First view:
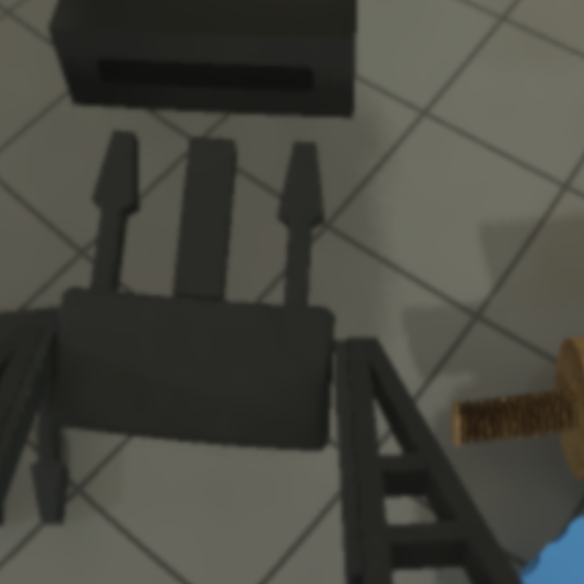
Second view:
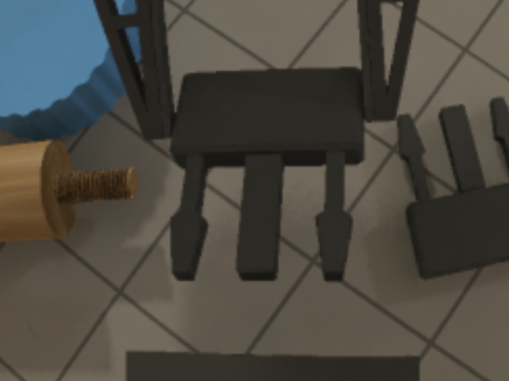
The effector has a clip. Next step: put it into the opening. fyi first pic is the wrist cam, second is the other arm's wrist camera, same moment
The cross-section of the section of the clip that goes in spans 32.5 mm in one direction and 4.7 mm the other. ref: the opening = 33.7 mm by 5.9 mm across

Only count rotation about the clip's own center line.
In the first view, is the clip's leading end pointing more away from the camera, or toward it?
Away

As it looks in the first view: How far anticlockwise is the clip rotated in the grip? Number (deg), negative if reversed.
0.6

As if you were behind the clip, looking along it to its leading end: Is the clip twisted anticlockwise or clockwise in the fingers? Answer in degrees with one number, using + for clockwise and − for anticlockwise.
-0.6

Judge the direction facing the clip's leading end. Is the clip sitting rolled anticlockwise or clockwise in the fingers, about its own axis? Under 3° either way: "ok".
ok
